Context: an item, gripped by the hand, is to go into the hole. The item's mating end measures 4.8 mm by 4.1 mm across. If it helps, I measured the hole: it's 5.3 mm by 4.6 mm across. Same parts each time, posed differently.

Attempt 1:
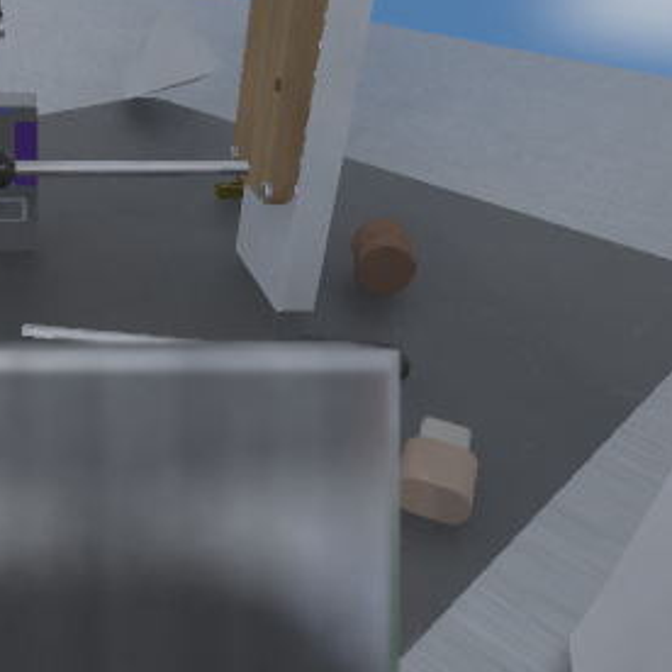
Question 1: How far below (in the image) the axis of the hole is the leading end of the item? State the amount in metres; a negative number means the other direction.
+0.025

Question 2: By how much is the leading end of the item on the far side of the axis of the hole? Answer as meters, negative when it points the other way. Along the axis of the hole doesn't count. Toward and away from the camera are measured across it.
+0.002

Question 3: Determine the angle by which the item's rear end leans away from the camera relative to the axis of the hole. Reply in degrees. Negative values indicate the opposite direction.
0
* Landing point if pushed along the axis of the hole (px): (271, 167)

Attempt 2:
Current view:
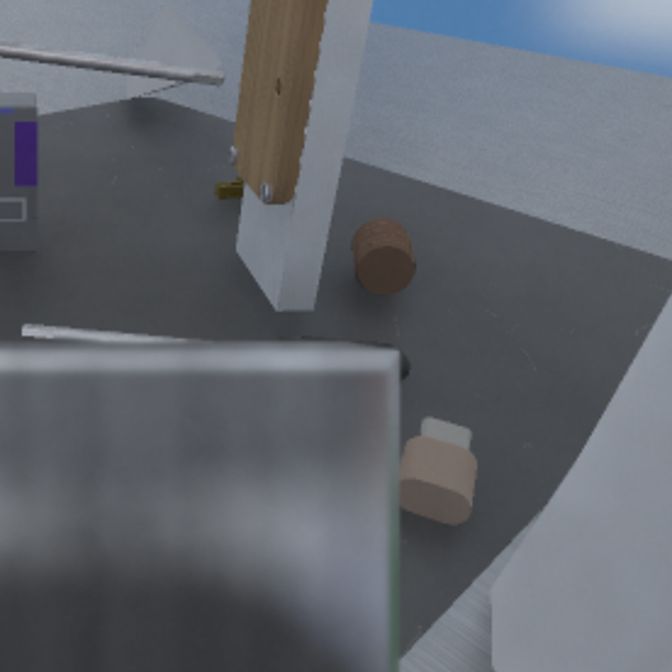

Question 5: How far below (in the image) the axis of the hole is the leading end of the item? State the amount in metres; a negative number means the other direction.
-0.002

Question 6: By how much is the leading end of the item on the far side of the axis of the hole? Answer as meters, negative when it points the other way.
-0.002

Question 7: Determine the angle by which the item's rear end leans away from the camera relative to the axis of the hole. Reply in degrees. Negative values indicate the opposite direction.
-1
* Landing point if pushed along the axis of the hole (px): (280, 79)

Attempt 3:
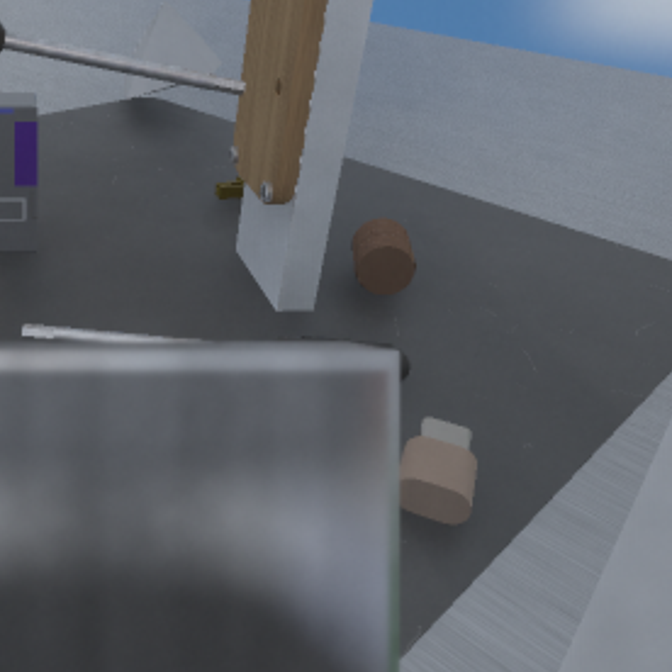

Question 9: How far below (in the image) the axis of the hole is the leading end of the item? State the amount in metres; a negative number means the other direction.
0.000

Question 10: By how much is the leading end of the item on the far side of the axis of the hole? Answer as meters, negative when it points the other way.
-0.001

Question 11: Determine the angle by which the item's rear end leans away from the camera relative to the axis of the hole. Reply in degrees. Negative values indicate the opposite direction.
-2
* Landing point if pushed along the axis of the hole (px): (279, 89)

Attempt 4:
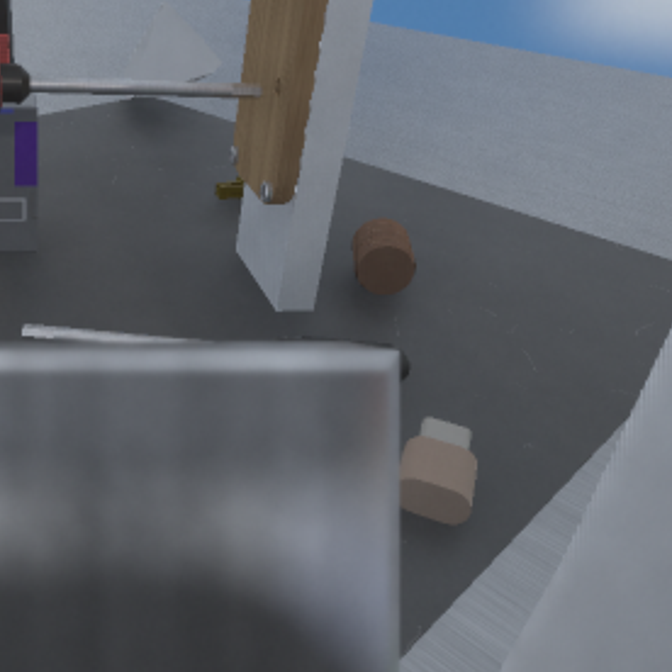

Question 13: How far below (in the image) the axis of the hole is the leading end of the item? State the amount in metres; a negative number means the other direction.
+0.001

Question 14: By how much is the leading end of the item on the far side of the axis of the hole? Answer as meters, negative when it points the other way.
+0.008

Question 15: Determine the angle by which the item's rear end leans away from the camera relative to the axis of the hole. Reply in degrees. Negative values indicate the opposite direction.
-3
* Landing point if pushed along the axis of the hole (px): (268, 91)

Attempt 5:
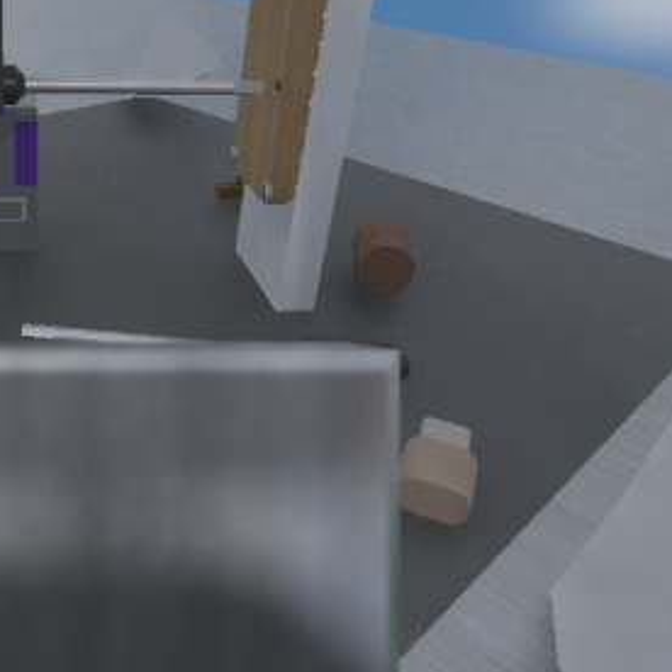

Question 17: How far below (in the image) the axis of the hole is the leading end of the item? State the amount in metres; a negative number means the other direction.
0.000

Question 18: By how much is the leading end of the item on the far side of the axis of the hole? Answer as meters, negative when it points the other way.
0.000

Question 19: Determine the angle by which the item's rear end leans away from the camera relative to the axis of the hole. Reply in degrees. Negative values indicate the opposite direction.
0
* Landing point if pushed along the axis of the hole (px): (277, 87)
